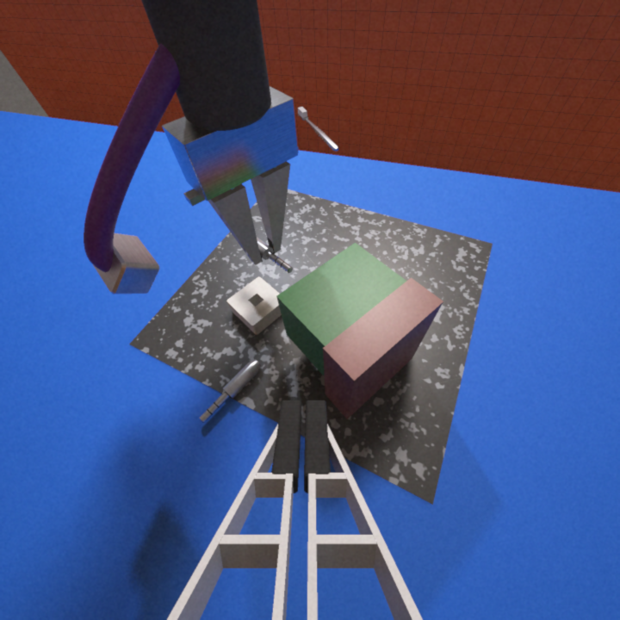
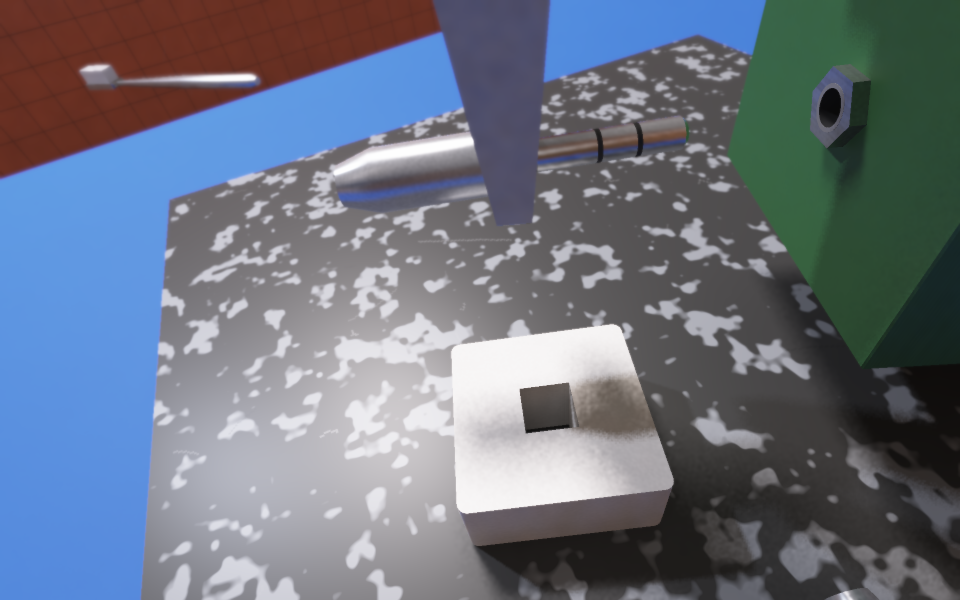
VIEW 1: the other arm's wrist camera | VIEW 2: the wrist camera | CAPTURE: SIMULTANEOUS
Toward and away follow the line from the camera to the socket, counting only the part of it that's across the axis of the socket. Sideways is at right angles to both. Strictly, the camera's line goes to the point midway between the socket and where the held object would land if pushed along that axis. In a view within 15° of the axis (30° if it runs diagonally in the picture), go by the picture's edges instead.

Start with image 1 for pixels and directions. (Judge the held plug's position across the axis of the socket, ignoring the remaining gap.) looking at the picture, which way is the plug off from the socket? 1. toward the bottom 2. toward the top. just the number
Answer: 1
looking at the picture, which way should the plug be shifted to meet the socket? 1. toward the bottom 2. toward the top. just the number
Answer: 2
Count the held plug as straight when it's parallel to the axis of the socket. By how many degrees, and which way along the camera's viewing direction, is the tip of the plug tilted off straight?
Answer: 3° away from the camera
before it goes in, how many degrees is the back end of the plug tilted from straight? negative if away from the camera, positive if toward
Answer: +3°
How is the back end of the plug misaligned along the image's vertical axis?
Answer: Tilted down
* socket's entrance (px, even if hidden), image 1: (311, 287)
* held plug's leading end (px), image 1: (290, 270)
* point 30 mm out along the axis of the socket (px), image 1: (289, 266)
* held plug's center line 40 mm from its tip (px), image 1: (261, 248)
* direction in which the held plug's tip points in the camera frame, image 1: [0.72, 0.56, -0.42]
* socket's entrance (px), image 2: (829, 108)
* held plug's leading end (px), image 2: (684, 132)
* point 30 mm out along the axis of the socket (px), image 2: (665, 125)
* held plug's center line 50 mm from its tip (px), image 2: (428, 172)
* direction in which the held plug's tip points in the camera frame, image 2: [0.99, -0.15, -0.03]
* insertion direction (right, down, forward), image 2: [0.99, -0.08, -0.10]
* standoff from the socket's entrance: 26.7 mm
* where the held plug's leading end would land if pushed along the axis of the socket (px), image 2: (832, 116)
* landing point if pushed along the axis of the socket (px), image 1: (310, 288)
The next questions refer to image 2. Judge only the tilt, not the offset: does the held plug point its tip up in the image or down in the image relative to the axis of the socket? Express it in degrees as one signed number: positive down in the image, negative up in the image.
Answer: -3
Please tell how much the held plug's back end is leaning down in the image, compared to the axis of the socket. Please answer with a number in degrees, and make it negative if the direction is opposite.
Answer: +3
